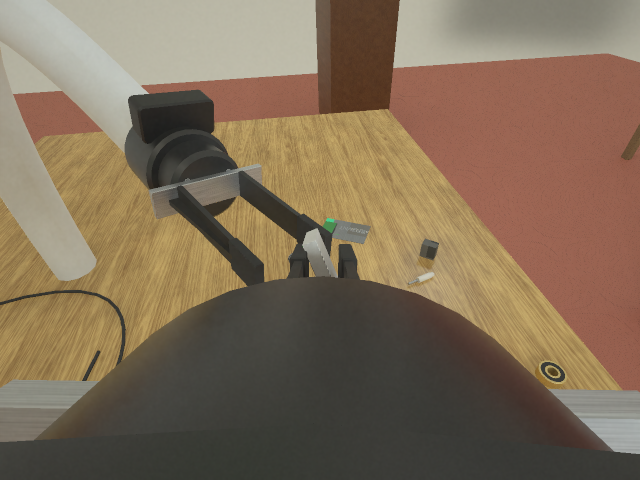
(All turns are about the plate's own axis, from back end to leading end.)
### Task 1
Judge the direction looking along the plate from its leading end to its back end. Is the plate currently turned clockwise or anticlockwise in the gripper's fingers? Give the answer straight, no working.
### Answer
clockwise
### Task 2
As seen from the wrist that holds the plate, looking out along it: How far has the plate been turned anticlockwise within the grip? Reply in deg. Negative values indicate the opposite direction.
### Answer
23
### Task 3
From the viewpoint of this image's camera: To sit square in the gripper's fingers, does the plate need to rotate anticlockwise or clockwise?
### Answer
clockwise
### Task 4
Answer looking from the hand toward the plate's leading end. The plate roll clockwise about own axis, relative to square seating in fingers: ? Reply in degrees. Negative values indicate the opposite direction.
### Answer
-23
